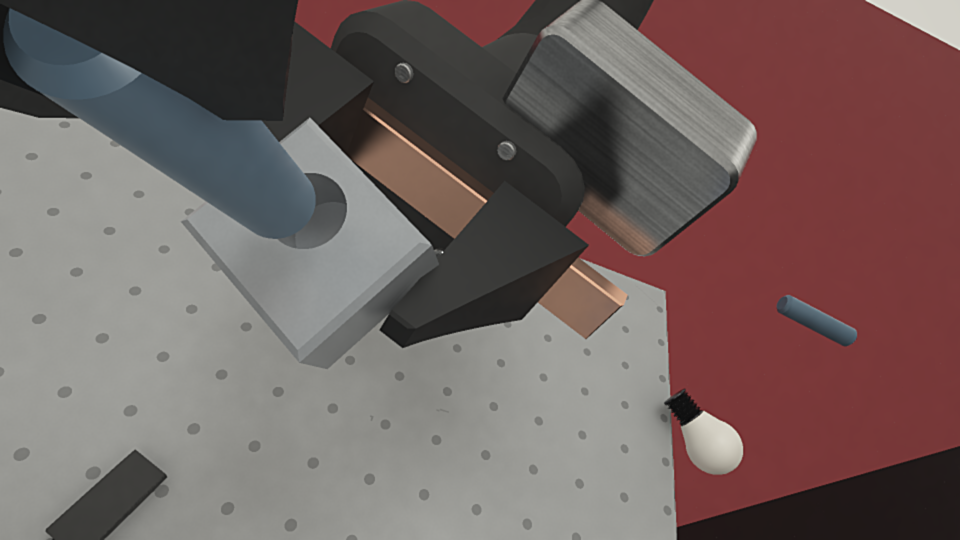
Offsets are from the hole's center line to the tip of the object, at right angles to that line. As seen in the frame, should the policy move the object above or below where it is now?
Above

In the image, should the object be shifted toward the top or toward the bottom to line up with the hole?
Toward the top

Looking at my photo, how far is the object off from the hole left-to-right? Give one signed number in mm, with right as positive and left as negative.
-0.9 mm

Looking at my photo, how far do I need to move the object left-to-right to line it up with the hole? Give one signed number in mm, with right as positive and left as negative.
+0.9 mm

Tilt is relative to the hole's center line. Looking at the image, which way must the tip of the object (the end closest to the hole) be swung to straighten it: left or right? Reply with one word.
right

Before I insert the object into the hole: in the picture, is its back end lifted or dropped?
Dropped
